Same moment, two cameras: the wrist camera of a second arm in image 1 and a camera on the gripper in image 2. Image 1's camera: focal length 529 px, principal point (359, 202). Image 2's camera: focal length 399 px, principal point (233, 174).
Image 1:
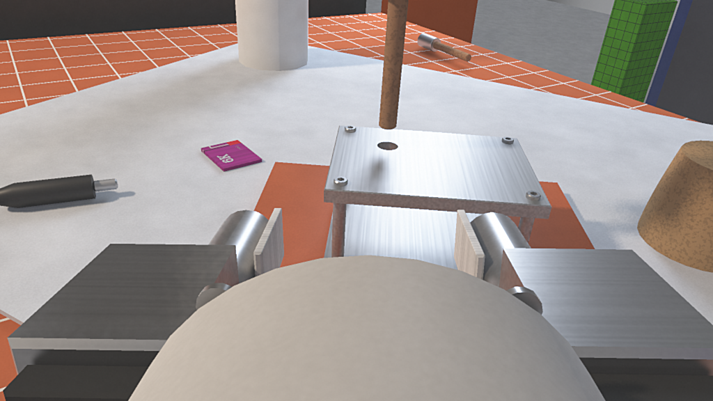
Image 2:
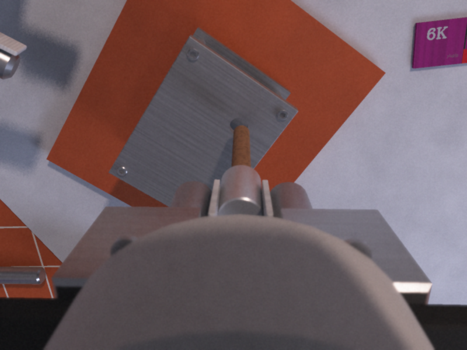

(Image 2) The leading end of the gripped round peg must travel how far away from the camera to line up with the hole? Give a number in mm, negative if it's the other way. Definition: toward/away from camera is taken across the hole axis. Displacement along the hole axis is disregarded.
0.0
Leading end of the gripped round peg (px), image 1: (387, 127)
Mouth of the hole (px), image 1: (387, 145)
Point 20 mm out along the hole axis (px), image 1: (391, 100)
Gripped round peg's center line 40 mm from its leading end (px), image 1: (395, 28)
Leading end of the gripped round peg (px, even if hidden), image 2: (241, 132)
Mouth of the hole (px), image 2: (238, 126)
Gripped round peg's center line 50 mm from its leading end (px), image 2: (241, 180)
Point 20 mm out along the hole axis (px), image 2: (238, 141)
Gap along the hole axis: 8.0 mm
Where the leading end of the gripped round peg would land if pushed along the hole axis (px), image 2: (241, 126)
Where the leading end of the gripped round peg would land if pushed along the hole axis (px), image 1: (385, 144)

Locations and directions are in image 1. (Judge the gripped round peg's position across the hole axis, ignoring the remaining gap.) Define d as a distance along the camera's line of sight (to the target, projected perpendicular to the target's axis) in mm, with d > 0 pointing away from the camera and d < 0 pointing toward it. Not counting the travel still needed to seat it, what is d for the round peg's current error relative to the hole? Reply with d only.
1.1

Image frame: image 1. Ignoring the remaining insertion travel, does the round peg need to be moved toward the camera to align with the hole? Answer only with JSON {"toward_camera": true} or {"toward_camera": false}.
{"toward_camera": true}
